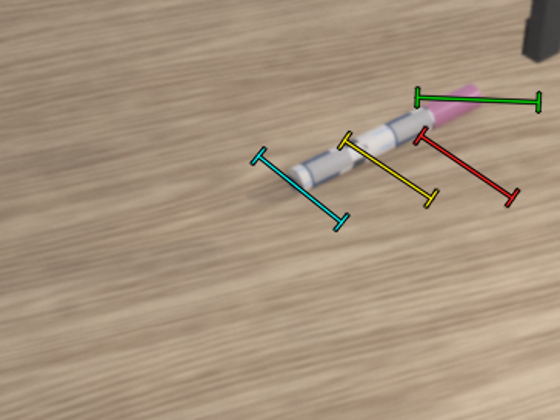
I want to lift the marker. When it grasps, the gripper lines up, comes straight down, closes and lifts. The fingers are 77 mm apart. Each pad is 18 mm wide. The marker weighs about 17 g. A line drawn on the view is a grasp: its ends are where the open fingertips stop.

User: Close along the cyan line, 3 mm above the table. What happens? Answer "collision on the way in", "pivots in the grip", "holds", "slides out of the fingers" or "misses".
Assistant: holds
